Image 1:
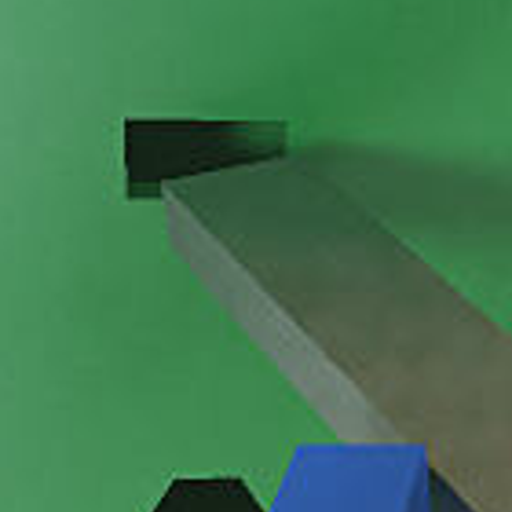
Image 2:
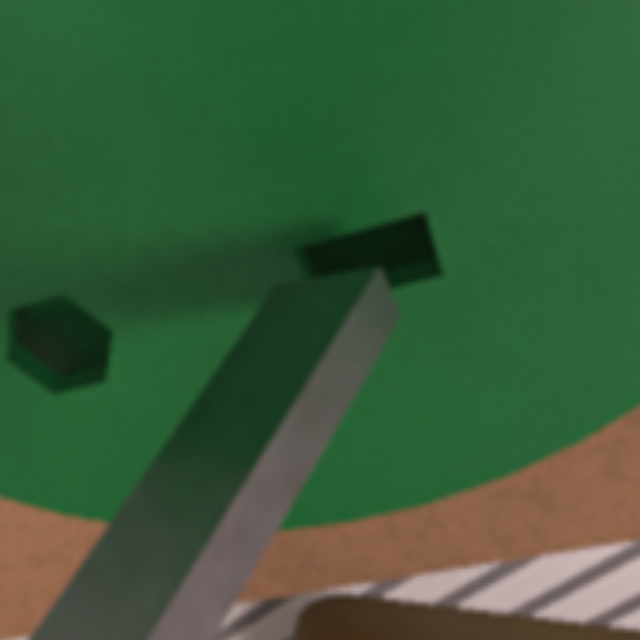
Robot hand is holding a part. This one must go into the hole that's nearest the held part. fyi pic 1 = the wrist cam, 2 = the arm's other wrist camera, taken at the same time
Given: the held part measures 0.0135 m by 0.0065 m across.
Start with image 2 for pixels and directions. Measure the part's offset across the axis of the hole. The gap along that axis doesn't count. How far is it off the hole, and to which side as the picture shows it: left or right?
3 mm to the left
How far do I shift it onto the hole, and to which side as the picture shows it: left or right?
3 mm to the right
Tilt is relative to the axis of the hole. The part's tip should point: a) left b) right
a
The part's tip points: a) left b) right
b
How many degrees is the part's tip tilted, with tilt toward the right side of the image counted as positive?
18°
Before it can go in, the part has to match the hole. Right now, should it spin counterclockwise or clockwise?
clockwise
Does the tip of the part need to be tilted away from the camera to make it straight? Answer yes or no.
yes
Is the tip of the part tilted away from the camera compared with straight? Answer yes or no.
no
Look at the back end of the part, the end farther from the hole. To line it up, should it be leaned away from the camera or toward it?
Toward it
